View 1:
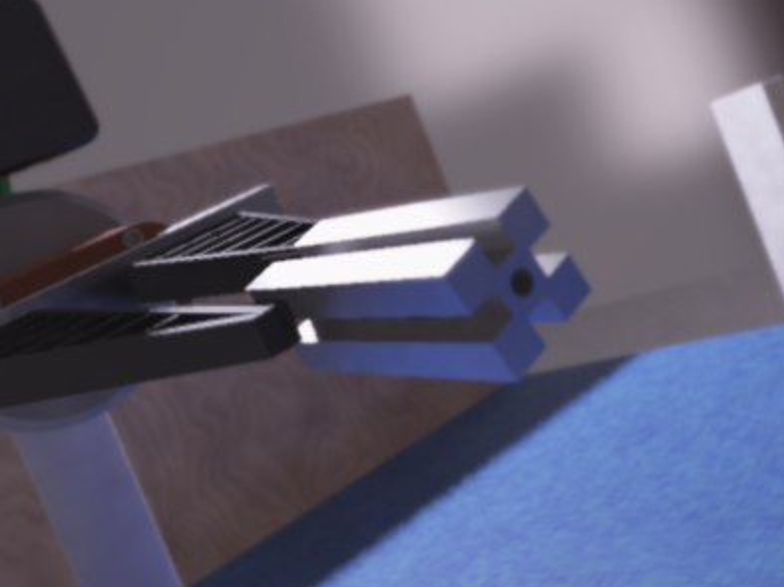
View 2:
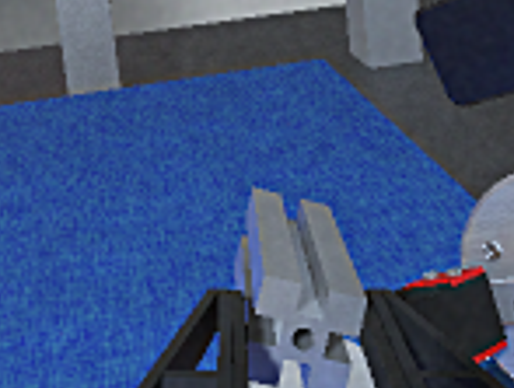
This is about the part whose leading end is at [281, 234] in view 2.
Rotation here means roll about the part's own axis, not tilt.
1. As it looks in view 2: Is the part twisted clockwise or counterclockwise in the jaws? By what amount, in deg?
Clockwise, 13°
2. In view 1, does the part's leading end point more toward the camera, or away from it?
Toward
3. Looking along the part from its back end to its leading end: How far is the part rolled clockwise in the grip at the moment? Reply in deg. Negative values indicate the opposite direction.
13
